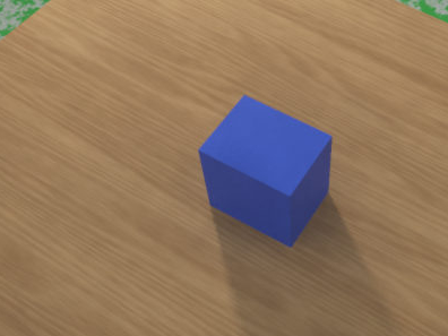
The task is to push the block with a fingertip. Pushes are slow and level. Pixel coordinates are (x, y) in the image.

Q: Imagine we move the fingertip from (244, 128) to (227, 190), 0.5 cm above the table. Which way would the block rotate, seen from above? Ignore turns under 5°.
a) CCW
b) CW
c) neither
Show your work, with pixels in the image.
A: In the image, it goes mostly down.
The center of mass is at (268, 172). Projected to the push's height, it's at (269, 194).
The push's line passes left of the center of mass.
Pushing down, left of the center of mass, turns it counterclockwise.
Answer: a
